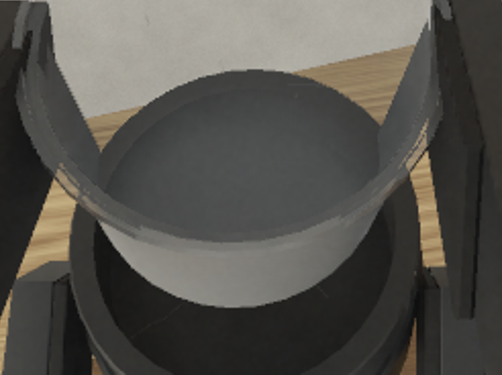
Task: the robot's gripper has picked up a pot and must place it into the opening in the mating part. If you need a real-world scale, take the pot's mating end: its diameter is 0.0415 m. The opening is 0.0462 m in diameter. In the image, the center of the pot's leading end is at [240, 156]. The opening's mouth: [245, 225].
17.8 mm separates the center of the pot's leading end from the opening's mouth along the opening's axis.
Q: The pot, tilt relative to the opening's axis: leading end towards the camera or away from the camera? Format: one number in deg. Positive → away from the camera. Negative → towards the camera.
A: 1
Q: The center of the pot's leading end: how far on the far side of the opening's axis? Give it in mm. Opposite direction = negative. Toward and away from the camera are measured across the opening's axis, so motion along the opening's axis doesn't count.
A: 3
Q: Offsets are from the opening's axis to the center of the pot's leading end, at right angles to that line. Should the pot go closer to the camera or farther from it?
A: Closer
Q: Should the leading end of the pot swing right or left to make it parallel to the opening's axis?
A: Right
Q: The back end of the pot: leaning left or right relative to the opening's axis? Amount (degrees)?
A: Right, 3 degrees
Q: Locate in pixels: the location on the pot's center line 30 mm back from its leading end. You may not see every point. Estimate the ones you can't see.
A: [238, 57]
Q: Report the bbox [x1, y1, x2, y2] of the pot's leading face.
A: [92, 29, 384, 306]
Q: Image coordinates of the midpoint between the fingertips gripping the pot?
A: [244, 73]
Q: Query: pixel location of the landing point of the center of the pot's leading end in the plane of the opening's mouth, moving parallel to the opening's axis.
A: [248, 202]
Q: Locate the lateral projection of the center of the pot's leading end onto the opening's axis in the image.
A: [237, 180]
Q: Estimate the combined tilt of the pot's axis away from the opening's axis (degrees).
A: 3 degrees
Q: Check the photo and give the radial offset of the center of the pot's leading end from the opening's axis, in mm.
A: 4 mm
